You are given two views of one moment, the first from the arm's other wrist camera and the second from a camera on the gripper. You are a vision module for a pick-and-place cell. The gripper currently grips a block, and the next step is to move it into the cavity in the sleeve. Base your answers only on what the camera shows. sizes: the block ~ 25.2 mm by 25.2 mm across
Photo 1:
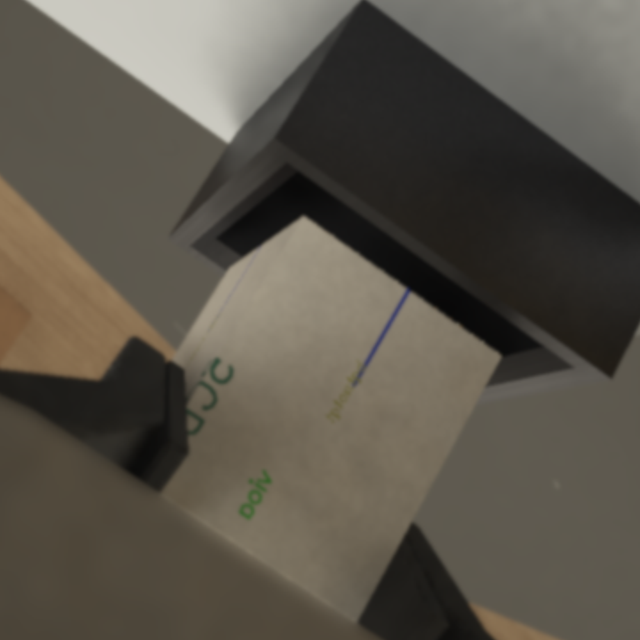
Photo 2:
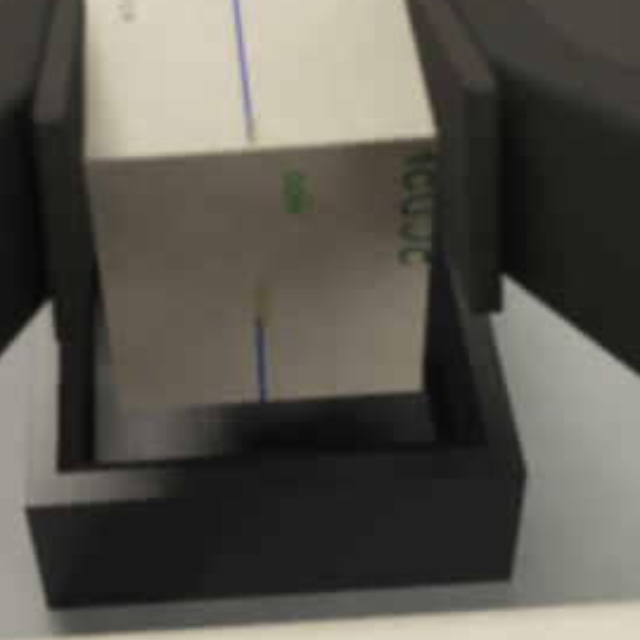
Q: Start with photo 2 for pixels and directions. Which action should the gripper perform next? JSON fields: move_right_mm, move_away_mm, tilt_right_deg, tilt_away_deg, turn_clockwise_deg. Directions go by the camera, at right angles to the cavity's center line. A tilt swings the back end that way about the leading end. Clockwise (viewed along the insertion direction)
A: {"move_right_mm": -0.3, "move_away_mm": 0.6, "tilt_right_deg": 0, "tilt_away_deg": 0, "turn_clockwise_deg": 0}

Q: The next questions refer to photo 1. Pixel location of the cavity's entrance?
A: [360, 300]

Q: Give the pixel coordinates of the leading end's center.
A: [355, 307]

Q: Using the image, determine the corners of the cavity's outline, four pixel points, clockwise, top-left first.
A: [206, 251], [296, 179], [548, 359], [409, 391]

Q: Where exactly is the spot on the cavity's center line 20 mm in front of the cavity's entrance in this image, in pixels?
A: [272, 449]

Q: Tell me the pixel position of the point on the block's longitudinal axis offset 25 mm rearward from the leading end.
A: [243, 497]

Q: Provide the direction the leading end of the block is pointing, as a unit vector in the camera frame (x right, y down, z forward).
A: [0.52, -0.82, 0.24]

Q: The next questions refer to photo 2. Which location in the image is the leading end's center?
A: [257, 278]

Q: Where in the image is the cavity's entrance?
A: [253, 281]

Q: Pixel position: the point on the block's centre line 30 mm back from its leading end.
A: [246, 40]

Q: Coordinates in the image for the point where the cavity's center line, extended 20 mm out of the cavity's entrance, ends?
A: [247, 133]

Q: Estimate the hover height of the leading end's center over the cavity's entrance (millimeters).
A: 1.4 mm

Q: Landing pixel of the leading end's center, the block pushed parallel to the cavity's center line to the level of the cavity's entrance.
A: [257, 287]

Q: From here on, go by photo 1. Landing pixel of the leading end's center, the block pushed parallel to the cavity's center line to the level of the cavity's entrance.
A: [360, 297]
